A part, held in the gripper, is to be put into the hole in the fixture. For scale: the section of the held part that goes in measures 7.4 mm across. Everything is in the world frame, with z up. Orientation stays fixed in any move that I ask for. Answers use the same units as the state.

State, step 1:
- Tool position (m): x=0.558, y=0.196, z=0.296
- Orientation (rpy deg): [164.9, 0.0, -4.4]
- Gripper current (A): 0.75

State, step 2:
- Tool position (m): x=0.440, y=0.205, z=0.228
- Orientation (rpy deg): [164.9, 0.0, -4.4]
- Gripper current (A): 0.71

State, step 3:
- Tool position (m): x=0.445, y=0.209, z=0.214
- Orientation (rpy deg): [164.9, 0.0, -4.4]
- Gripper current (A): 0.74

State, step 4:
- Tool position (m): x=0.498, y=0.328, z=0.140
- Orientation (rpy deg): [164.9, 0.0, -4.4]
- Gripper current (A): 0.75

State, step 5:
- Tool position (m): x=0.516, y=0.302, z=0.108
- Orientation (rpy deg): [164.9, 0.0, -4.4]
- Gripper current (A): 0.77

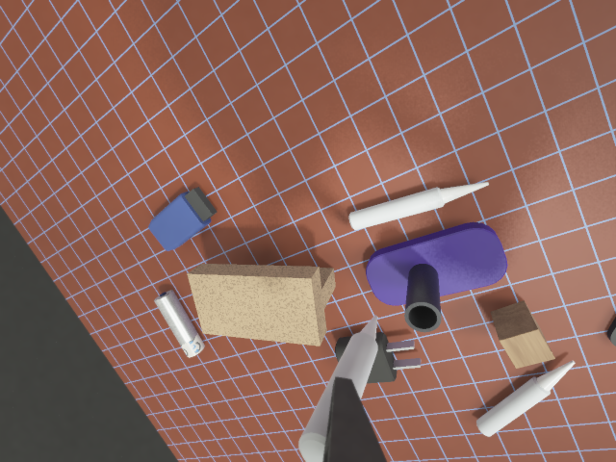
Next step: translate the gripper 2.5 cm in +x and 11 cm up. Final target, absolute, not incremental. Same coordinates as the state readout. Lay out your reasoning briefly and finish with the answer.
Now at x=0.516, y=0.302, z=0.108
Move by x=0.025, y=0.000, z=0.110
x: 0.516 + 0.025 = 0.541
y: 0.302 + 0.000 = 0.302
z: 0.108 + 0.110 = 0.218
Answer: x=0.541, y=0.302, z=0.218
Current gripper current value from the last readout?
0.77 A
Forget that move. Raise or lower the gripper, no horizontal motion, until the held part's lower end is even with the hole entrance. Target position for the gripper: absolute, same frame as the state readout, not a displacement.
x=0.516, y=0.302, z=0.097
